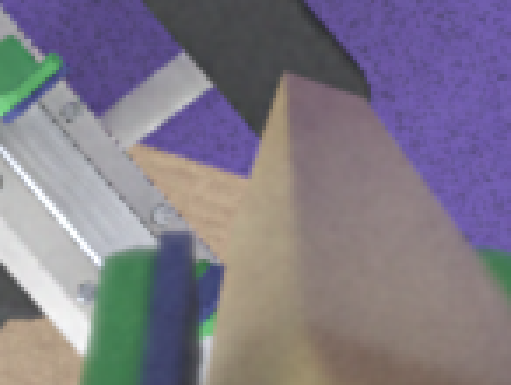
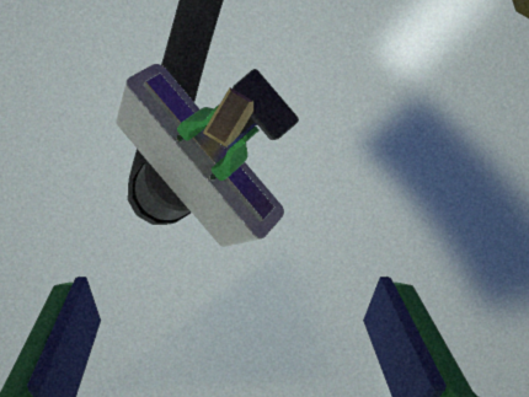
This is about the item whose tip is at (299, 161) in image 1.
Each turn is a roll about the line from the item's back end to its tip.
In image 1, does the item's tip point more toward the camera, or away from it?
away

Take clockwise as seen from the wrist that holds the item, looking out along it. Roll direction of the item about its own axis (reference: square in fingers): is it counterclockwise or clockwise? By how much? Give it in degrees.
clockwise, 18.5°

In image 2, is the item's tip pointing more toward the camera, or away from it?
toward

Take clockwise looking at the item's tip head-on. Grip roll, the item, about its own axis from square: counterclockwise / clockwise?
counterclockwise
